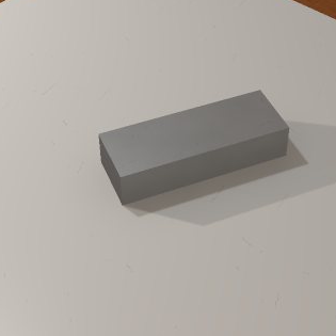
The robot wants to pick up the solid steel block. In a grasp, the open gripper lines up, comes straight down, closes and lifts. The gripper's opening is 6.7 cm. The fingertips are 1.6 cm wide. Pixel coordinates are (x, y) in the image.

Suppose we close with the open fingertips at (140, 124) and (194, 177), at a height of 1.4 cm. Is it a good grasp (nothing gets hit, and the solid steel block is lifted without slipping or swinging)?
No
